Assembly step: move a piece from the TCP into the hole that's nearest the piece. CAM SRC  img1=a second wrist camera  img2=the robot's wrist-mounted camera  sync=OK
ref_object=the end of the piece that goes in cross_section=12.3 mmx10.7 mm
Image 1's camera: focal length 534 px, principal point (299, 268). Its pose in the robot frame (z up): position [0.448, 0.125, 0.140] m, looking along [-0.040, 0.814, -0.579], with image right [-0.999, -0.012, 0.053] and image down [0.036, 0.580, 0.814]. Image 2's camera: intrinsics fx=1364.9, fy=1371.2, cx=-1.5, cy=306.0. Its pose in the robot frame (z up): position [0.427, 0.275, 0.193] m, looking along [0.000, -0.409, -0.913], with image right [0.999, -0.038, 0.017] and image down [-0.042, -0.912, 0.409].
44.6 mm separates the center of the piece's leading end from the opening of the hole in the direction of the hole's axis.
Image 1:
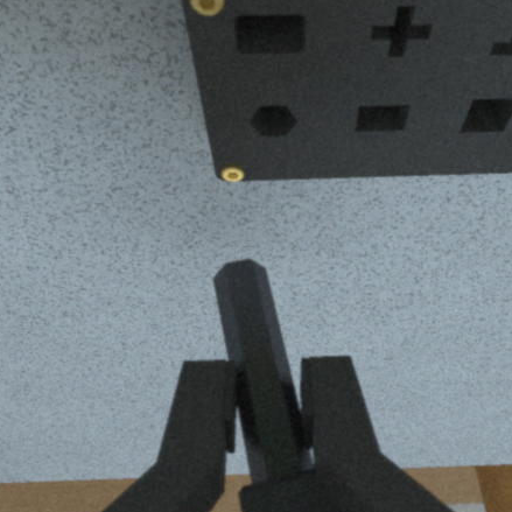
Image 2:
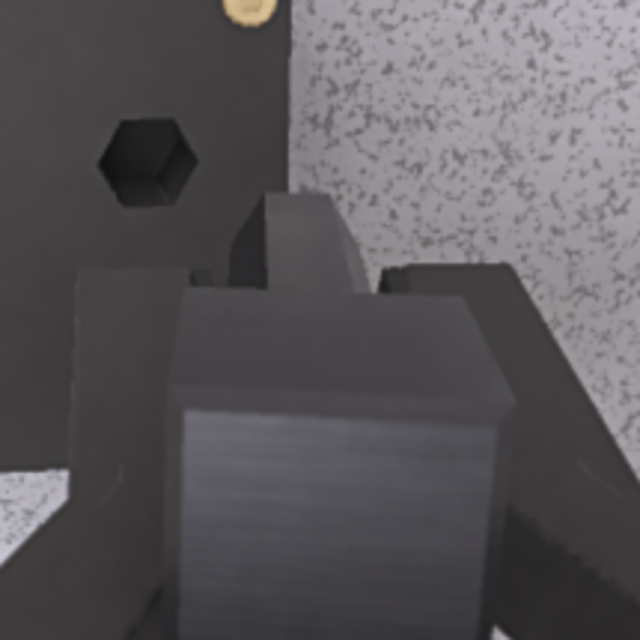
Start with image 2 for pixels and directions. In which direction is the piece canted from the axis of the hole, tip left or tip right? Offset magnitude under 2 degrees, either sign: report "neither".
right
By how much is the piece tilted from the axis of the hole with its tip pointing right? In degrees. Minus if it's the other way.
11
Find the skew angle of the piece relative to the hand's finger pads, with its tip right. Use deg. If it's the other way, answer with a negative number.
11
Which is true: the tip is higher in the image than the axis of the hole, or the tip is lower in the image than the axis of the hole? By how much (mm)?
0.2 mm higher
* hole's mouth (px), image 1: (273, 121)
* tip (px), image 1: (238, 269)
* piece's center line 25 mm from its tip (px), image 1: (261, 374)
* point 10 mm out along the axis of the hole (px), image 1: (274, 150)
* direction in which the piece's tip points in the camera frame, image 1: [-0.24, -0.86, 0.45]
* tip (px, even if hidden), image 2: (294, 244)
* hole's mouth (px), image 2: (147, 163)
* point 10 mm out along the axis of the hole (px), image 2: (157, 178)
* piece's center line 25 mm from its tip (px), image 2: (302, 319)
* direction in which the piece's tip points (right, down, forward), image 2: [0.18, -0.28, 0.94]
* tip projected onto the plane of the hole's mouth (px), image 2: (218, 161)
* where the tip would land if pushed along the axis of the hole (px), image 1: (239, 121)
